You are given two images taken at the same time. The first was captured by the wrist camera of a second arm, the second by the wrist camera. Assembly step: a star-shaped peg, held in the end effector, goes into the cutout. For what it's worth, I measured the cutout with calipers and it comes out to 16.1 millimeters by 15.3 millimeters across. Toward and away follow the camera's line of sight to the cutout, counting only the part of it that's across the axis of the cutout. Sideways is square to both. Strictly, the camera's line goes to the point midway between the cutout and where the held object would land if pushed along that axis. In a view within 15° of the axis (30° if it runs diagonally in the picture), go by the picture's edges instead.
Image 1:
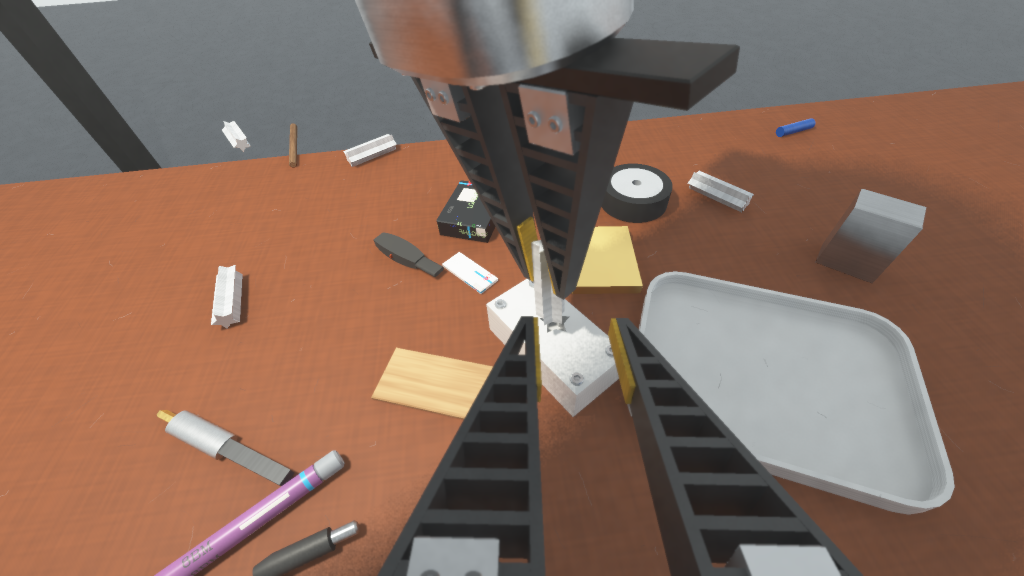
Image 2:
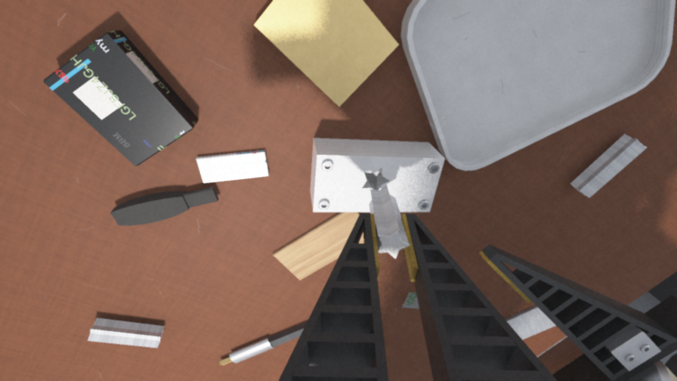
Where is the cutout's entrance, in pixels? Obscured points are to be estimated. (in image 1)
[555, 321]

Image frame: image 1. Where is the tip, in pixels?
[551, 316]

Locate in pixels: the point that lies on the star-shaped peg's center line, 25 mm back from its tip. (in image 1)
[549, 276]

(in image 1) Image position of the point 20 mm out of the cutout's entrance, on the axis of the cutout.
[556, 296]

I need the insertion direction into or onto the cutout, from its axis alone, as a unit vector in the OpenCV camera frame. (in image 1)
[0.04, 0.66, 0.75]

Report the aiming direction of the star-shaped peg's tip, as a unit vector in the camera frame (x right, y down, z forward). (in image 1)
[0.09, 0.78, 0.62]

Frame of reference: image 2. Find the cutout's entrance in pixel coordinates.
[375, 180]

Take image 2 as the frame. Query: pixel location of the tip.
[381, 197]

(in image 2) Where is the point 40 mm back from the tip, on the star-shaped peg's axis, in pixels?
[390, 240]

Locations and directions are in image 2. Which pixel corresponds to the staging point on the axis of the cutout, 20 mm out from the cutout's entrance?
[384, 200]

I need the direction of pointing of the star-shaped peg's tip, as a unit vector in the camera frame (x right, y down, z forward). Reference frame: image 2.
[0.01, -0.43, 0.90]

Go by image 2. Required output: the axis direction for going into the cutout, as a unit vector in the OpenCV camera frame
[-0.15, -0.50, 0.85]

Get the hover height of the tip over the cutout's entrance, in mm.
9.7 mm

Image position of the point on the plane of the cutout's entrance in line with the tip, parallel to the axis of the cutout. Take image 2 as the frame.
[376, 187]

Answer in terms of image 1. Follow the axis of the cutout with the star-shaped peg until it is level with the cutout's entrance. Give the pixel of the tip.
[550, 327]

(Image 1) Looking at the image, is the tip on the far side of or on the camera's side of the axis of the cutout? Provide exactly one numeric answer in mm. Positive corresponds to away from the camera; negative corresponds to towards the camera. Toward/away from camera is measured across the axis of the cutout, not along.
-4.2

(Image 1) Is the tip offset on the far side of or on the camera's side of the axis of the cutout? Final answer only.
camera's side

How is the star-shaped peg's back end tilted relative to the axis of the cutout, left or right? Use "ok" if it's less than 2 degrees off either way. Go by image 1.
left

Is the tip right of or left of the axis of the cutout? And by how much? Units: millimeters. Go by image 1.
left, 2.1 mm

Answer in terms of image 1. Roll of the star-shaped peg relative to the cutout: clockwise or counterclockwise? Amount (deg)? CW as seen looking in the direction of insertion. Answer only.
counterclockwise, 3 degrees

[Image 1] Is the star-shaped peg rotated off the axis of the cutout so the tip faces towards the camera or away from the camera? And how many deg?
towards, 10 degrees

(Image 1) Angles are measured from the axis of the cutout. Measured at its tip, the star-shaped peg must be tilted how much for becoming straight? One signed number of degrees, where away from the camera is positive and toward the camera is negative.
+10°
